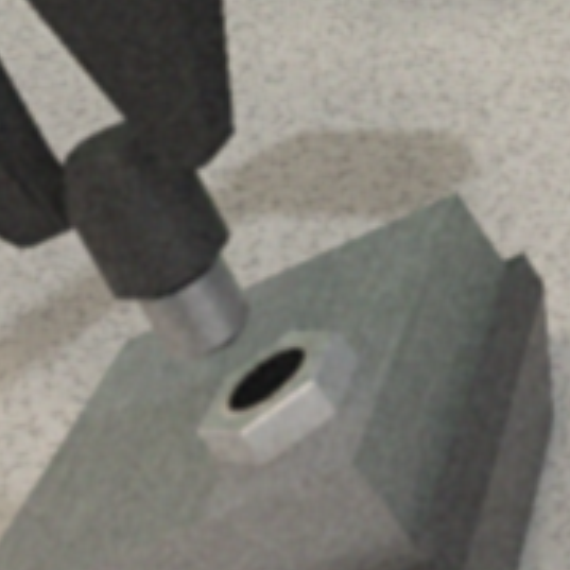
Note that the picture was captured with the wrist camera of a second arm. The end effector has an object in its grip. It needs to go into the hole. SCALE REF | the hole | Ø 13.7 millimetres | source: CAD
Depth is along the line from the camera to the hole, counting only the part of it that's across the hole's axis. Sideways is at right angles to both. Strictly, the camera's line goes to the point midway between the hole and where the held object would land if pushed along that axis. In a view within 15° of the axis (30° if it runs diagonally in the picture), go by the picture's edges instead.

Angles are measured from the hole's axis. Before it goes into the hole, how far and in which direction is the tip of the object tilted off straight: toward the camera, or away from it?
4.7° away from the camera
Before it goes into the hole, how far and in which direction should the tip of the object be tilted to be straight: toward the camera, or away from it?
4.7° toward the camera
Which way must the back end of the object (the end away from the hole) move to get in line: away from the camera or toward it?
Away from the camera
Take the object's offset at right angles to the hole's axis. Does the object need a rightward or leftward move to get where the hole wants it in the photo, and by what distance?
Rightward, 2 mm
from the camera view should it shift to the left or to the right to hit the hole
to the right
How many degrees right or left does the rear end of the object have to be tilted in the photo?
6.9° left.
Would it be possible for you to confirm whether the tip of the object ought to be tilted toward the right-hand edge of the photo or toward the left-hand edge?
It ought to be tilted toward the right-hand edge.
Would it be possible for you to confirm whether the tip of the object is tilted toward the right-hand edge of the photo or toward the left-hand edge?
It is tilted toward the left-hand edge.
